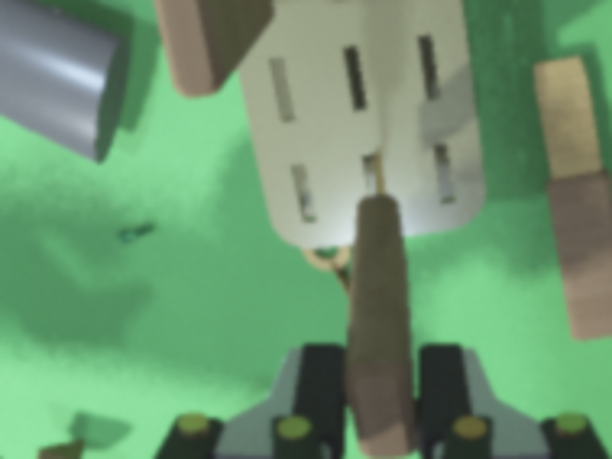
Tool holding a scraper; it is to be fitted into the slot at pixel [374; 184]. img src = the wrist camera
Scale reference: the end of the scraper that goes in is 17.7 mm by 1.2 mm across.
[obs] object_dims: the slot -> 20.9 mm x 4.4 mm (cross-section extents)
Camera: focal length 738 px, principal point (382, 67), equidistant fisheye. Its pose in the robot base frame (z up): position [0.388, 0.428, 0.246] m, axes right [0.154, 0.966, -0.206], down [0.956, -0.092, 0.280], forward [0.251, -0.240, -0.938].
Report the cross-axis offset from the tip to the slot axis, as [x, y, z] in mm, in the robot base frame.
[8.7, -3.9, 0.8]
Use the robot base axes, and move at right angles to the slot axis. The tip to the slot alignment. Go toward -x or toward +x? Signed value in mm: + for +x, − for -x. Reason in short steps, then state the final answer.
Move to the right ≈ -2.5 mm, along [0.17, 0.96, -0.21]
Move further from the camera ≈ 9.2 mm, along [0.99, -0.16, 0.04]
x: -2.5 × 0.17 + 9.2 × 0.99 = 8.7 mm
Answer: 8.7
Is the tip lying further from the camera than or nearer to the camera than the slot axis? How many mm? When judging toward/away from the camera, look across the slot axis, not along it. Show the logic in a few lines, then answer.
Tip at (382, 168), slot at (374, 184)
Gap along the axis ≈ 9.1 mm
Pushed straight in, it lands at (382, 157)
Its miss has a component of 26.5 px nearer to the camera
Scale that way ≈ 2.86 px/mm
Offset = 26.5 / 2.86 = 9.3 mm
Answer: 9.3 mm nearer
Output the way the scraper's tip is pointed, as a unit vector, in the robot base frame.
[0.00, -0.21, -0.98]
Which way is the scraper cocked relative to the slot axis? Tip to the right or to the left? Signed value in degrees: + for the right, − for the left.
0
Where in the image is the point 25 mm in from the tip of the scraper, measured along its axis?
(382, 203)
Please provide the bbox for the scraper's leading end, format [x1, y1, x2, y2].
[377, 145, 386, 191]
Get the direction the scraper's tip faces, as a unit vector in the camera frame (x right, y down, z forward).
[0.00, -0.25, 0.97]
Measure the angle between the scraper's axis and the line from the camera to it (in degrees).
23
